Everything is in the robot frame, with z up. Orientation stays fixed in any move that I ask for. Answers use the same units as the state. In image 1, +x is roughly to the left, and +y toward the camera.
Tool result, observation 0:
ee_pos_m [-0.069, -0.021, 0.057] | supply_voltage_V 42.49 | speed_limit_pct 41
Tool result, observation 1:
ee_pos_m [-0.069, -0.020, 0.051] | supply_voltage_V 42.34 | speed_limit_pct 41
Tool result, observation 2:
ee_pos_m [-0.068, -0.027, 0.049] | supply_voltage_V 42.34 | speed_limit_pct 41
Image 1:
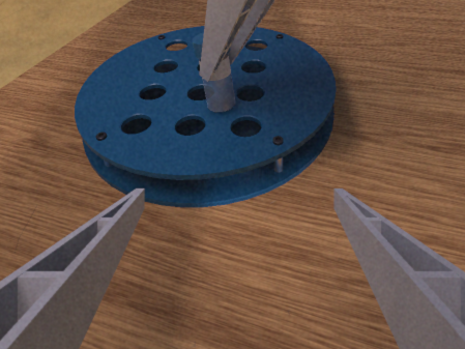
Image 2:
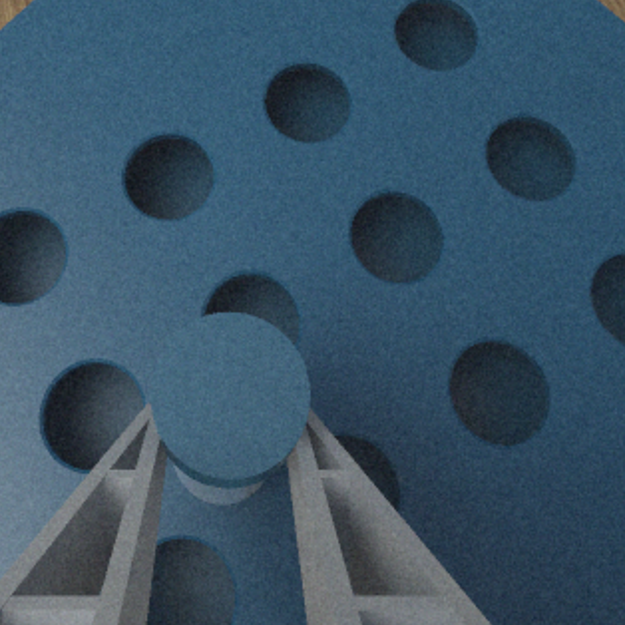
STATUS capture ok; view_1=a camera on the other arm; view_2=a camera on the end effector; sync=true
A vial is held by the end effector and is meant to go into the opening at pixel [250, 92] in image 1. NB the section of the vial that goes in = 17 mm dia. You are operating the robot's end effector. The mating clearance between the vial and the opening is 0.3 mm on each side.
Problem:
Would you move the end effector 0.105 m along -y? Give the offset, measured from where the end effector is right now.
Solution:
[0.000, -0.105, 0.000]
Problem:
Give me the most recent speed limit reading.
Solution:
41%
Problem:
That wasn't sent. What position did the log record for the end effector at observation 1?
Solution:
[-0.069, -0.020, 0.051]
